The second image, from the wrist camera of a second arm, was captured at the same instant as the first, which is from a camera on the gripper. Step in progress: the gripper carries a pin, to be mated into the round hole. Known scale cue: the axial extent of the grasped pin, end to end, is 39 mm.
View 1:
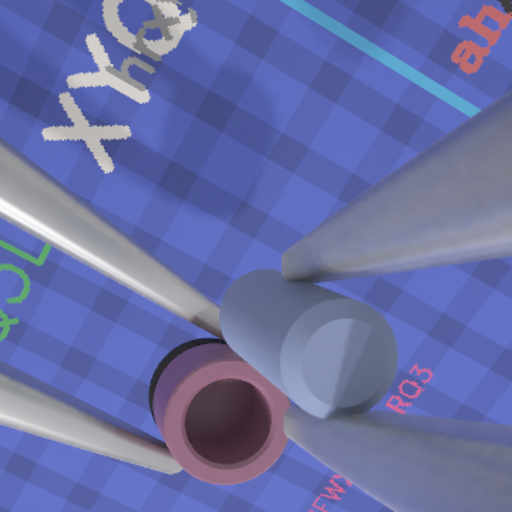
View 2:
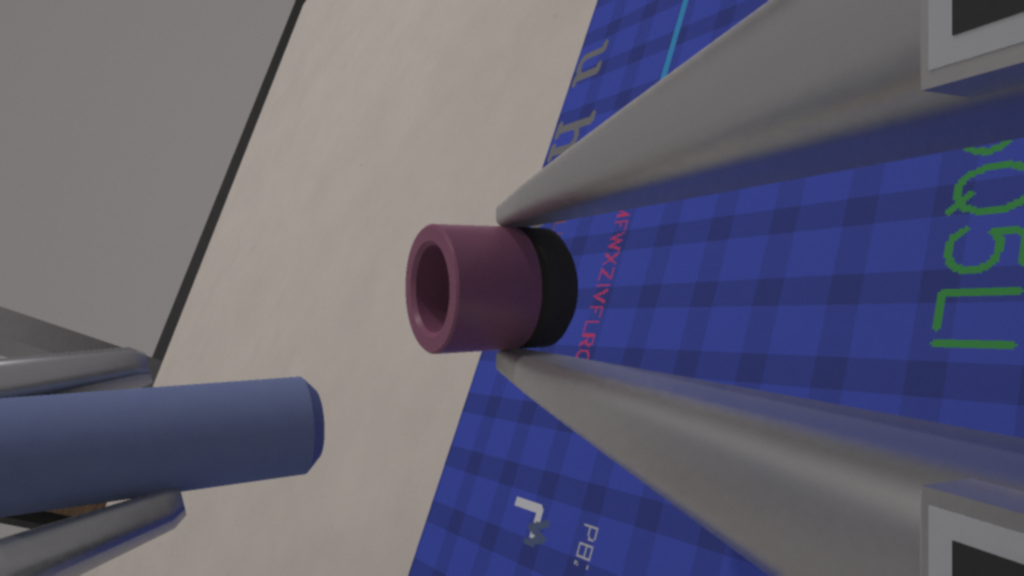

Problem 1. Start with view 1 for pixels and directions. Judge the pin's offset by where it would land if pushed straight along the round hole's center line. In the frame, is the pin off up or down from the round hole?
up

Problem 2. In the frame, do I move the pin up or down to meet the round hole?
down

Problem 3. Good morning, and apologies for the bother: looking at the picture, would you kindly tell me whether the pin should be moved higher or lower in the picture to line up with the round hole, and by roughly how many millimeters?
Lower, by 21.2 mm

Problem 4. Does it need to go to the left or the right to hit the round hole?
left

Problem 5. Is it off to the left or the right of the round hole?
right
